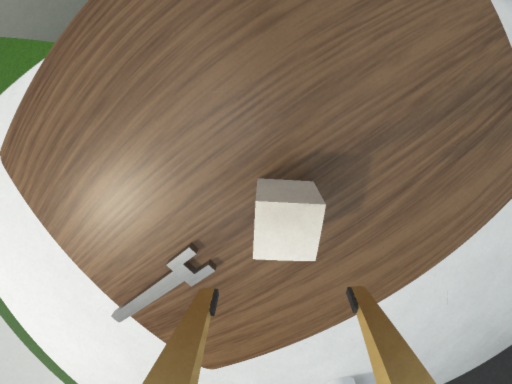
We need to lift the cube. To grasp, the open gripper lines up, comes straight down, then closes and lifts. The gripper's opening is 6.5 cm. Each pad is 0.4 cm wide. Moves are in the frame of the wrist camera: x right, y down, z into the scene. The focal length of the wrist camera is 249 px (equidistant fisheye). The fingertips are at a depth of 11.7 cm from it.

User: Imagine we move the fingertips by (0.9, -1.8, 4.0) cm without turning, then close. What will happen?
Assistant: The fingers miss it, and close on air.
